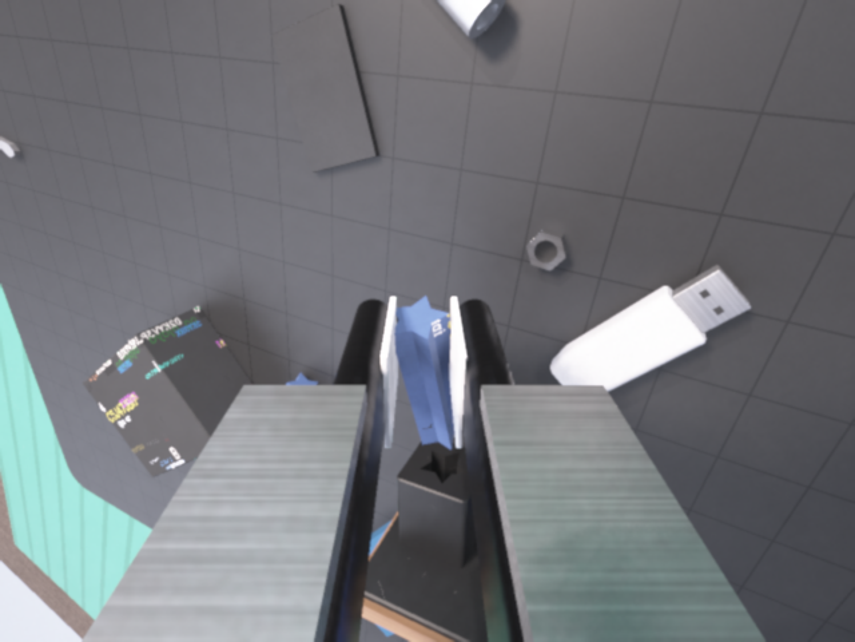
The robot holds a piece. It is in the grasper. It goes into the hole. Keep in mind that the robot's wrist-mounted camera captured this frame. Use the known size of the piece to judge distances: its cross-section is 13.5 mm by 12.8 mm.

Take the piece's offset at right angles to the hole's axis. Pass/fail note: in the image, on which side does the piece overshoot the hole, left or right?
Left
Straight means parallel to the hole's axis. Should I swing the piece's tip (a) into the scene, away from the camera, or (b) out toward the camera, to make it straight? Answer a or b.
b
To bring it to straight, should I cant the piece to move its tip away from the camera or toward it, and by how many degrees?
Tip toward the camera, 20°
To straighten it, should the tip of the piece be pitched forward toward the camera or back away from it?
The tip should be pitched forward toward the camera.
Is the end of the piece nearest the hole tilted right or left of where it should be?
right
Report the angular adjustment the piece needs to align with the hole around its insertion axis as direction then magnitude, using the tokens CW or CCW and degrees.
CW 25
